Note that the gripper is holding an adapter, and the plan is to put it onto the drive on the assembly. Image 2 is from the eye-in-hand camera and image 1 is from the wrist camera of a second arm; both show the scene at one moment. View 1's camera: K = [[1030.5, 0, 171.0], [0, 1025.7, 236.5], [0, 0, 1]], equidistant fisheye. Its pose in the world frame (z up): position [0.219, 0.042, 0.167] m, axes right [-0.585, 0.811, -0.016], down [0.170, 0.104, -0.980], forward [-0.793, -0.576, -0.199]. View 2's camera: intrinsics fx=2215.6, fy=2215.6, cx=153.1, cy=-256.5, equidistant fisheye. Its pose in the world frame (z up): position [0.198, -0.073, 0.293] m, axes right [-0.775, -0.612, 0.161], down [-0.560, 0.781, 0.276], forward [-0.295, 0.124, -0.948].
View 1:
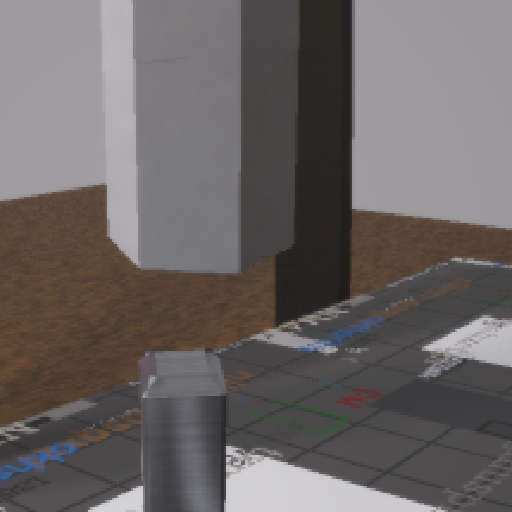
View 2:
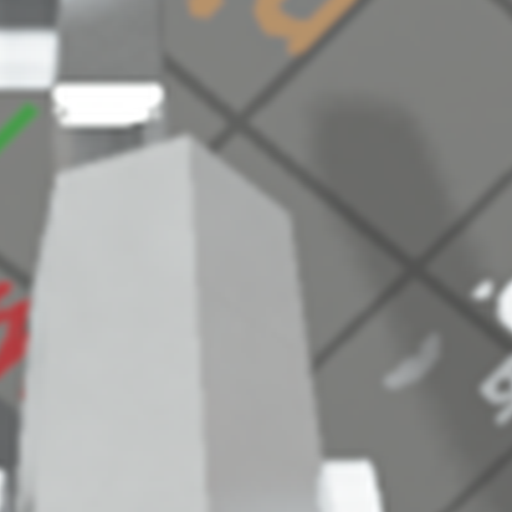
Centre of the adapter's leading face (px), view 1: (199, 242)
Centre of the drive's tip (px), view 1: (181, 362)
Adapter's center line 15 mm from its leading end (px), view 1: (199, 112)
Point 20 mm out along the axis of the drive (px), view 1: (179, 193)
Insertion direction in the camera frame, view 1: [0.01, 0.94, 0.35]
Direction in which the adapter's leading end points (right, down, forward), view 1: [0.01, 0.94, 0.35]
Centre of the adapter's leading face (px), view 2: (160, 250)
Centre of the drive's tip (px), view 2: (108, 150)
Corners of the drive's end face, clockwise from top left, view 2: (60, 109), (155, 107), (156, 191), (63, 192)
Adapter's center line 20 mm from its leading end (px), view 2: (163, 388)
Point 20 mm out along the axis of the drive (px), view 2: (105, 269)
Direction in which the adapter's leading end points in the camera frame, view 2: [-0.01, -0.28, 0.96]
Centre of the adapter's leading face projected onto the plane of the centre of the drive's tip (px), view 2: (158, 176)
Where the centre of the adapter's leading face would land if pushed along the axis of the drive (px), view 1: (200, 345)
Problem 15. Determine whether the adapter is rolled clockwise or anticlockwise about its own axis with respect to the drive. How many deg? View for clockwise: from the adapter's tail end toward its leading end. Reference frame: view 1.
Clockwise, 12.7°
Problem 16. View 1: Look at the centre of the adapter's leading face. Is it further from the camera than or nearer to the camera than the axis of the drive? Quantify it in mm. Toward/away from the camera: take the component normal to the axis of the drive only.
Further, 4.3 mm
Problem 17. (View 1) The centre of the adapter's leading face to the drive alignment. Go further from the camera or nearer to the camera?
Nearer
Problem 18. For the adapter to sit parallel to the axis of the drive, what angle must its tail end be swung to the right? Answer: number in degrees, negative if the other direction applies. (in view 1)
0.0
